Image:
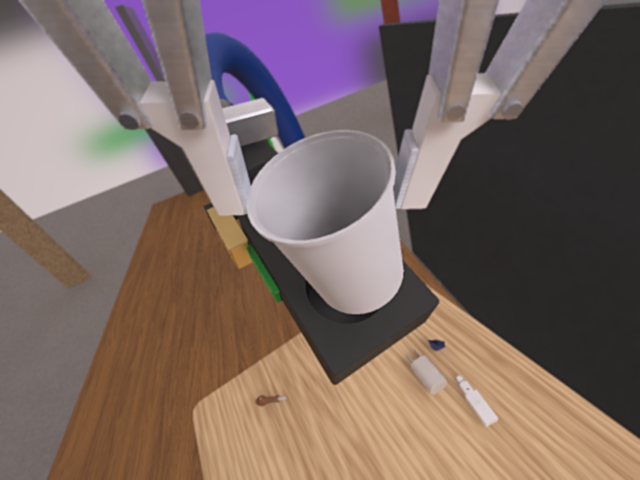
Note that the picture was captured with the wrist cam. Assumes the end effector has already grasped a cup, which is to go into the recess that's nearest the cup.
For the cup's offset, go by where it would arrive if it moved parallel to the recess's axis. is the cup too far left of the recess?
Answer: no

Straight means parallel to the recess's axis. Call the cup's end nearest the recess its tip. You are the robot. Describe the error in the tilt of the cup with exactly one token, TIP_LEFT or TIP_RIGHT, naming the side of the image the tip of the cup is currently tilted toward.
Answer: TIP_RIGHT

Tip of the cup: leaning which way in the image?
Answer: Right

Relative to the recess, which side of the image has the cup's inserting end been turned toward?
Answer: Right

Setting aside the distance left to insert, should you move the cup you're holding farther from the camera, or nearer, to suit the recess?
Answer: Farther

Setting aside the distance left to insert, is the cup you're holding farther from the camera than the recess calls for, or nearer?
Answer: Nearer

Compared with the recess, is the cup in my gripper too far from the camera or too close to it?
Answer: It's too close to the camera.
